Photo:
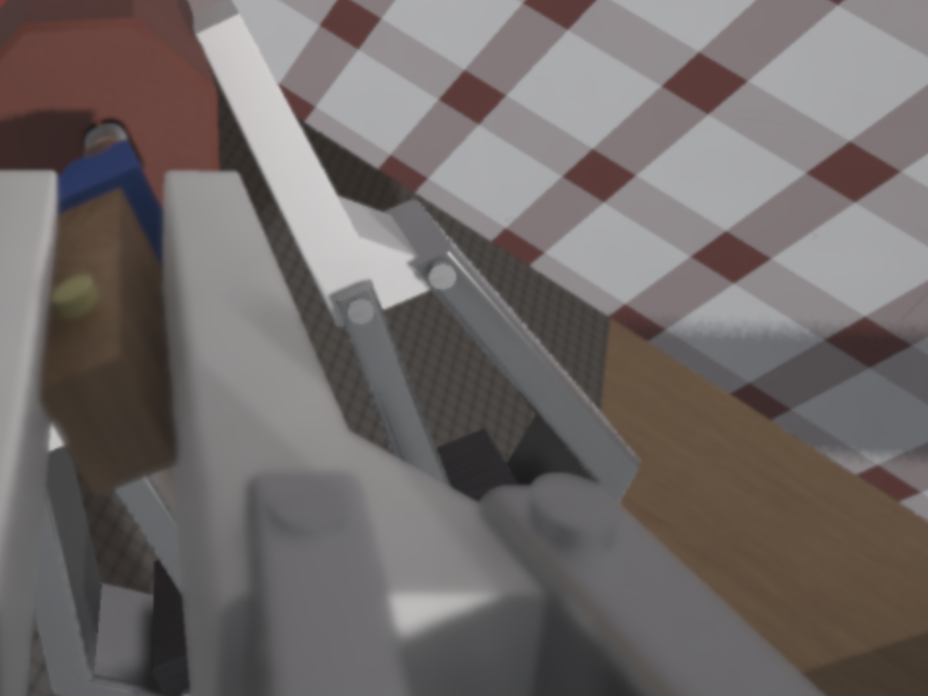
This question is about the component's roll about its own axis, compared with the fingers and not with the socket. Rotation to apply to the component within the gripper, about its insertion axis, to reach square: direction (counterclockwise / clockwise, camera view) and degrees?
clockwise, 26°
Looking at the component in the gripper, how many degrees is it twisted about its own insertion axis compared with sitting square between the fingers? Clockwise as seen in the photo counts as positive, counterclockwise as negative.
-26°
